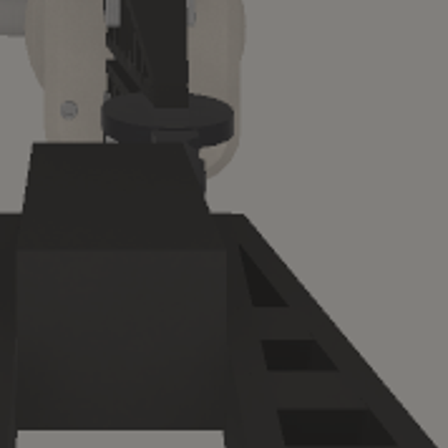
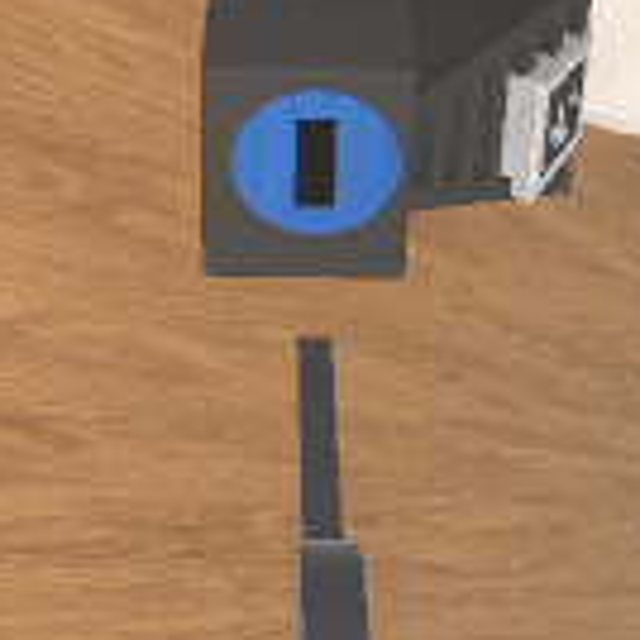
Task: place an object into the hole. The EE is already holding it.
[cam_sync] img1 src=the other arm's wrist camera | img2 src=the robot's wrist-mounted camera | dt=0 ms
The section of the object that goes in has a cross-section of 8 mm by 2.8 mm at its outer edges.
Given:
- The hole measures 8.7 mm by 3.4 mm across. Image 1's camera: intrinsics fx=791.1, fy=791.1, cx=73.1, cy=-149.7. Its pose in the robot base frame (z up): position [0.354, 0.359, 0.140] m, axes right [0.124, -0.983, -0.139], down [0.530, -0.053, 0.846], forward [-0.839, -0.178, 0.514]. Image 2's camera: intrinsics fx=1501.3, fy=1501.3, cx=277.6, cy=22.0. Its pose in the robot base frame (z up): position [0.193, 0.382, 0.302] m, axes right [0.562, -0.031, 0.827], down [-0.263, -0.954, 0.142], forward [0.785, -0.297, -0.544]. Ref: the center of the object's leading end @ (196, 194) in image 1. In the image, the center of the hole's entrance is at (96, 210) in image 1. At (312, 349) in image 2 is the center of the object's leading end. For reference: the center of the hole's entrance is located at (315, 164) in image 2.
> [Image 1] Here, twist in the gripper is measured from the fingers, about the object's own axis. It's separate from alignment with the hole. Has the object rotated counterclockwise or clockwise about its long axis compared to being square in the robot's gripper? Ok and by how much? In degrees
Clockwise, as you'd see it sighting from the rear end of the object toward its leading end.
0 degrees
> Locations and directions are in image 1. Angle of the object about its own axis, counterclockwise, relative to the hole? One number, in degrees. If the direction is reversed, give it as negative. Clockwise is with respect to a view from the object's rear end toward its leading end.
0
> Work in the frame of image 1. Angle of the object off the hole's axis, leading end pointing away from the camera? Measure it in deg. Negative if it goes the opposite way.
-1
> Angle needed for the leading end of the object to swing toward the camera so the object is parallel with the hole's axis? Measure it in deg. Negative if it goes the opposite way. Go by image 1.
-1
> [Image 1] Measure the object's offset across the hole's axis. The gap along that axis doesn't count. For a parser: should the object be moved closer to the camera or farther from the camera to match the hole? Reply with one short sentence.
It should be moved closer to the camera.
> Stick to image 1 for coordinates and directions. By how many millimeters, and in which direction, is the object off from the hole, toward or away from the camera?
3.3 mm away from the camera
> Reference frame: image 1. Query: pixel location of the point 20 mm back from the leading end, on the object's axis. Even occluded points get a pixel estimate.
(178, 149)
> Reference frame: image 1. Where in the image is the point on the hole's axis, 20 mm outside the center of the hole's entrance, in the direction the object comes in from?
(92, 158)
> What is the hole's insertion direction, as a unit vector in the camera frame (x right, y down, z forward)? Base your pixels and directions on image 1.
[0.00, -0.03, -1.00]
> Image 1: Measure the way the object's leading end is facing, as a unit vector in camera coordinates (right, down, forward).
[-0.01, -0.05, -1.00]
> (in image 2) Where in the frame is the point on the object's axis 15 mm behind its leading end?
(317, 481)
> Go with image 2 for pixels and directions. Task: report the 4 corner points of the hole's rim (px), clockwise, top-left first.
(296, 119), (338, 119), (334, 208), (294, 207)
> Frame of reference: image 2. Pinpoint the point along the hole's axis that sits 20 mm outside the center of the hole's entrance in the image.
(318, 318)
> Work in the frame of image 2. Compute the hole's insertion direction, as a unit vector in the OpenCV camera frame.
[0.01, -0.46, 0.89]
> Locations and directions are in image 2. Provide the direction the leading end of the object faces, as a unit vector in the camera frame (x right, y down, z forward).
[-0.01, -0.47, 0.88]
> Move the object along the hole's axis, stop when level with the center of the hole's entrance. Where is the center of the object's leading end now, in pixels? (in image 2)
(311, 306)
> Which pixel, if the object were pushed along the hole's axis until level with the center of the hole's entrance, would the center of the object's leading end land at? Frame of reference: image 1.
(202, 211)
